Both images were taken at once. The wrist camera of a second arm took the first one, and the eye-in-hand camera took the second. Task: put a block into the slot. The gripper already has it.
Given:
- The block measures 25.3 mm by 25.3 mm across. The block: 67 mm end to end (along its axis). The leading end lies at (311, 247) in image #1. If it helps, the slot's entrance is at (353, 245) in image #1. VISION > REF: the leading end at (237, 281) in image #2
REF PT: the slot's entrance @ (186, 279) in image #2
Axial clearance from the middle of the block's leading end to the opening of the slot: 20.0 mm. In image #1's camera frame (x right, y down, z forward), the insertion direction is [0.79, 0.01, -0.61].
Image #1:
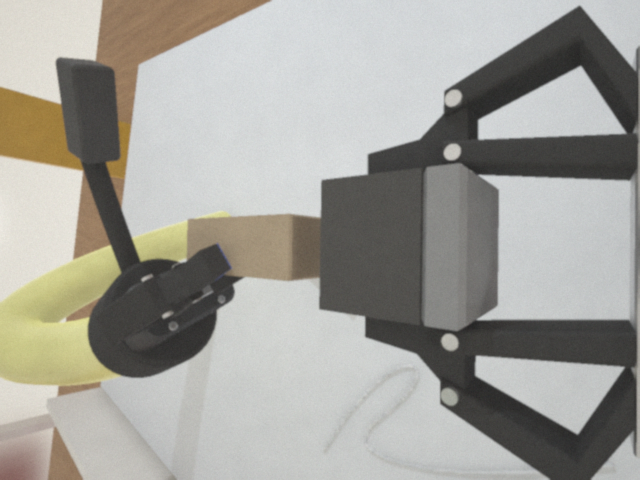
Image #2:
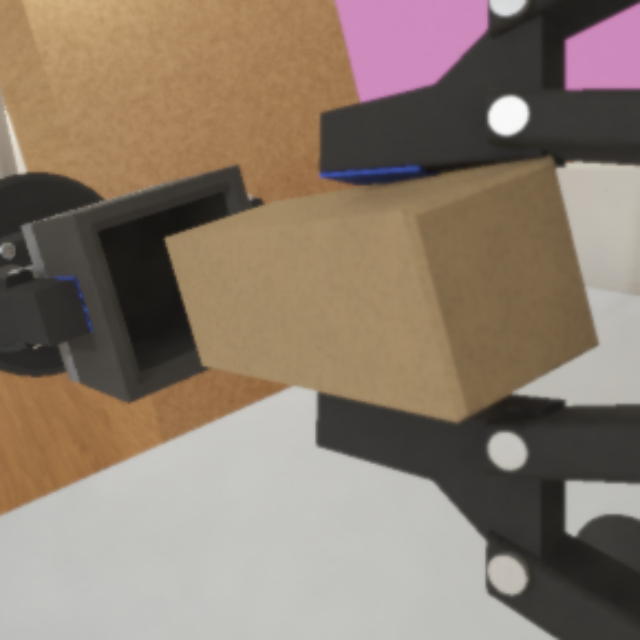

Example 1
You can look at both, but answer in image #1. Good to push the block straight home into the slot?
Yes. It's lined up and straight, so slide it straight in.
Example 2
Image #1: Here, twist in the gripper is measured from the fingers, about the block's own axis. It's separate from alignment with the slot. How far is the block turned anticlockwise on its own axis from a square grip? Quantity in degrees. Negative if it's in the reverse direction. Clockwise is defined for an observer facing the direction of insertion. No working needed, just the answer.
19
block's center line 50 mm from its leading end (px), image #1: (229, 245)
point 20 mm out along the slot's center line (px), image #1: (310, 244)
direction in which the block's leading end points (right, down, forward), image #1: [0.80, 0.01, -0.60]
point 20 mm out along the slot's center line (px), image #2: (231, 280)
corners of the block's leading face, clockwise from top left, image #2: (168, 241), (269, 207), (301, 318), (203, 359)
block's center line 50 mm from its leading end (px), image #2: (412, 282)
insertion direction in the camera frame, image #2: [-0.43, 0.03, 0.90]
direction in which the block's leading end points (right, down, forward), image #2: [-0.43, 0.04, 0.90]
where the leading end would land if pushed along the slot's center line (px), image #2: (192, 280)
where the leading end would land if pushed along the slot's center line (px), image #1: (354, 248)
